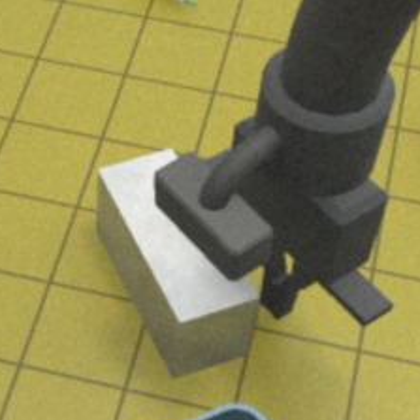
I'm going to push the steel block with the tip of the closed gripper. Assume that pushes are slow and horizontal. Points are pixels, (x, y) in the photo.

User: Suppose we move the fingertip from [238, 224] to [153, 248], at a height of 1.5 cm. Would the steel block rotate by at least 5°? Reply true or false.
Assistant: true
